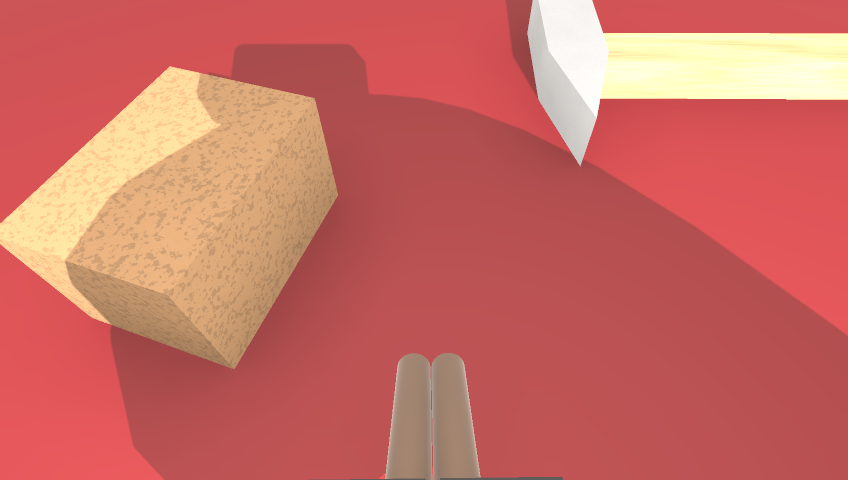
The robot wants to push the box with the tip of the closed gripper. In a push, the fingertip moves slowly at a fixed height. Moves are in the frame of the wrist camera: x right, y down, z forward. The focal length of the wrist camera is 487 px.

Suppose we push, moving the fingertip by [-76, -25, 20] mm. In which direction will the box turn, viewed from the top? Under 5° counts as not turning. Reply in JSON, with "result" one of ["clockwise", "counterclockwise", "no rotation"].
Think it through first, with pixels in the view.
The push goes from [431, 376] to [170, 270].
In the view, it goes mostly left.
The center of mass is at [200, 210]. Projected to the push's height, it's at [192, 197].
The push's line passes below the center of mass.
Pushing left, below the center of mass, turns it clockwise.
Answer: {"result": "clockwise"}
